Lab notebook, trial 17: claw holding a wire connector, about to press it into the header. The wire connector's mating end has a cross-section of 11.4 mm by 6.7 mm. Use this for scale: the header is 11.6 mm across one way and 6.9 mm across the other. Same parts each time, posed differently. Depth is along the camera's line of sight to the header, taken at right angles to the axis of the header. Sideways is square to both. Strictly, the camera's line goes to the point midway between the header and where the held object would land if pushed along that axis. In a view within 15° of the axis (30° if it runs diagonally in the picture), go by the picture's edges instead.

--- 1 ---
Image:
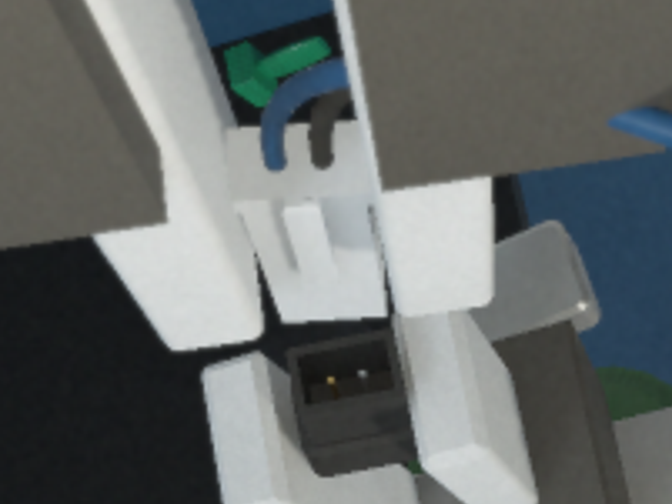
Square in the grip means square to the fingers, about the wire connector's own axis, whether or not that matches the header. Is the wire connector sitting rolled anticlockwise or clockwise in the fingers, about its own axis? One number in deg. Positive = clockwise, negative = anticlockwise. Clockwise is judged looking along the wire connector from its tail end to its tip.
+5

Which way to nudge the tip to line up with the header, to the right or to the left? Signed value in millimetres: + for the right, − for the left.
-1.6
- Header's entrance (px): (345, 372)

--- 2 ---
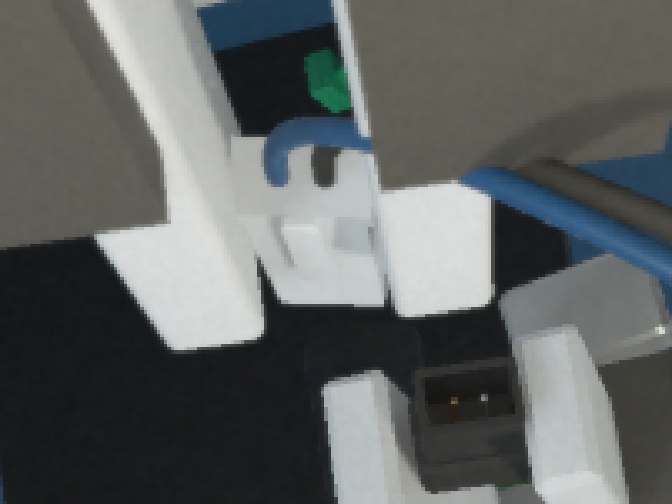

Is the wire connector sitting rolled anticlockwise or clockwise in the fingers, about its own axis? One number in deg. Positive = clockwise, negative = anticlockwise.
+10

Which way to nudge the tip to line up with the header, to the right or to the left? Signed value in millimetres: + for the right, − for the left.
+13.3
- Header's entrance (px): (468, 395)

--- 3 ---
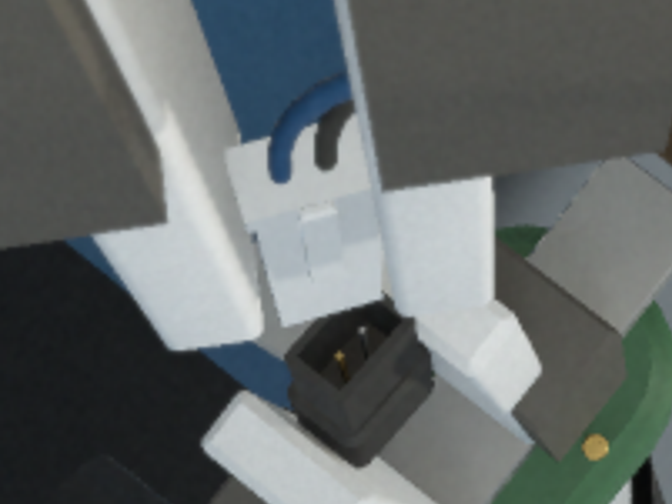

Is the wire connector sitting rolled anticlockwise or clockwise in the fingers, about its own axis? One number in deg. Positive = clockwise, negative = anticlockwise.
-10

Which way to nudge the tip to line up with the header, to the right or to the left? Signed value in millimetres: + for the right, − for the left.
+1.3
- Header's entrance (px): (349, 338)

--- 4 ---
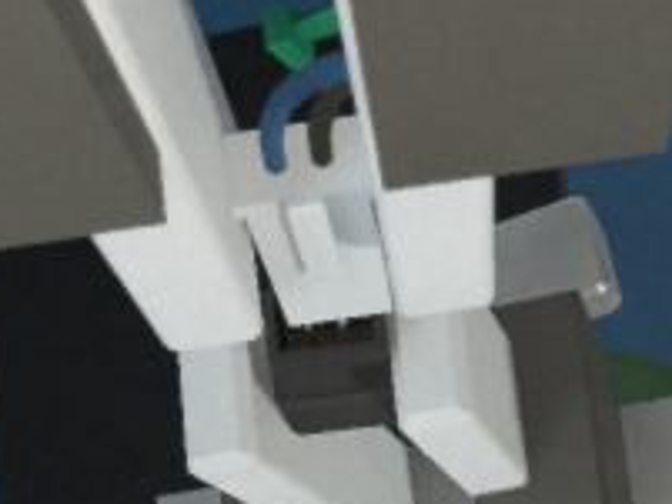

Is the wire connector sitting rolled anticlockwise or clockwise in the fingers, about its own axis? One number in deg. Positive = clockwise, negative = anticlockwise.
0

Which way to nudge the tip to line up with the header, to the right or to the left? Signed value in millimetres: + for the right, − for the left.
-2.5
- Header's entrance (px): (323, 319)

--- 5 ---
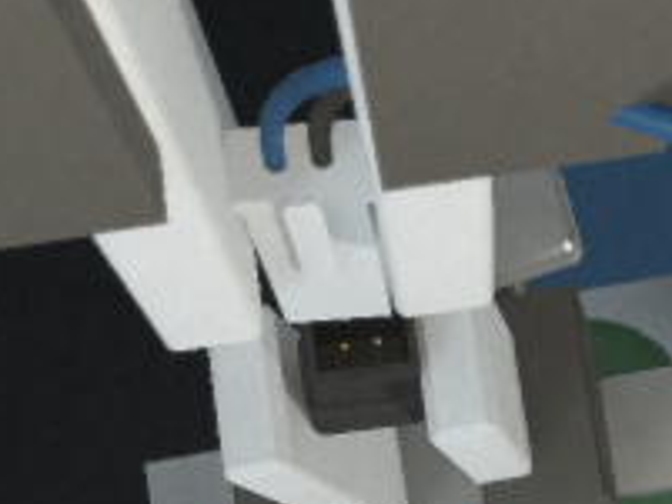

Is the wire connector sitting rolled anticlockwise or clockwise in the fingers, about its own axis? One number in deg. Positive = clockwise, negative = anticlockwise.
+4

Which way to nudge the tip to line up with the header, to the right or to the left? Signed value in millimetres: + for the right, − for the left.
+1.9
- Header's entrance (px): (360, 340)

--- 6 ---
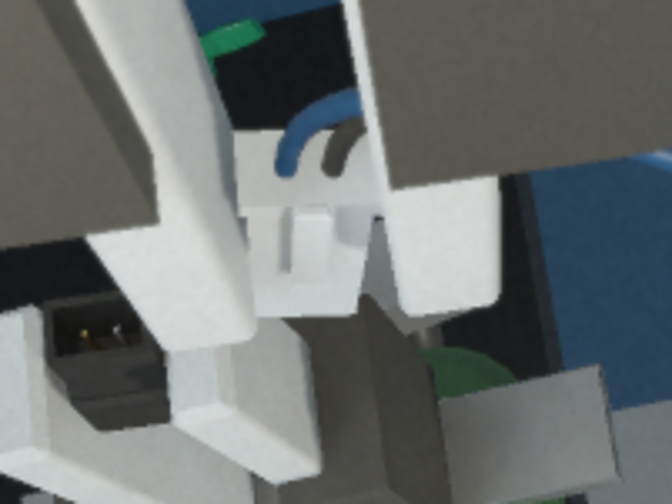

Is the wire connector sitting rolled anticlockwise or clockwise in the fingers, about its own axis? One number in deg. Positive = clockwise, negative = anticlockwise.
+3

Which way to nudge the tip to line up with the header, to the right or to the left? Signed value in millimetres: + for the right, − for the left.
-23.5
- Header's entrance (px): (96, 326)
